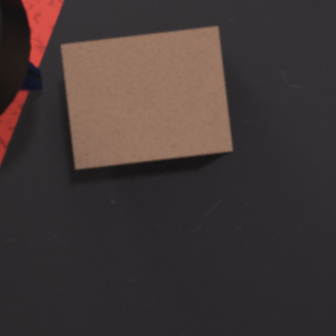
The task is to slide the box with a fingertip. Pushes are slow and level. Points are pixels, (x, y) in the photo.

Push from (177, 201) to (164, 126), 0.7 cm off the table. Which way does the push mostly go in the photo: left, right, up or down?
up

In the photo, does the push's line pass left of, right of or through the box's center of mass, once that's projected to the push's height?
Through it

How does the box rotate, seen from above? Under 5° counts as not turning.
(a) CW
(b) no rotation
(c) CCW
b
